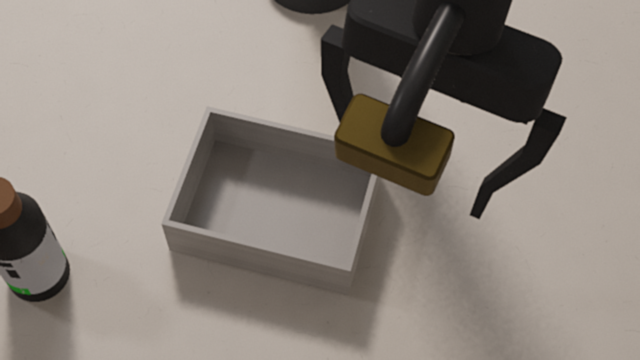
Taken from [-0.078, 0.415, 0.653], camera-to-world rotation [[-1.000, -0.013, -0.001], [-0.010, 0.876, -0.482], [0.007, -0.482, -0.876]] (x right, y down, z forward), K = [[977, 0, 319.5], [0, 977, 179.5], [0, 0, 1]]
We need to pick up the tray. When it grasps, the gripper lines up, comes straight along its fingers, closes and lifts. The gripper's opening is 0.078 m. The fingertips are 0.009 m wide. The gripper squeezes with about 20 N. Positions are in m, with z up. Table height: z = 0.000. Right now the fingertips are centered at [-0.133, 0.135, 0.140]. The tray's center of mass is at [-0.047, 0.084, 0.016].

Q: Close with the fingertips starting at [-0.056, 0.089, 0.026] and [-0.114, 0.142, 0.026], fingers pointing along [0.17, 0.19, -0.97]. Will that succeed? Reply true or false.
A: true
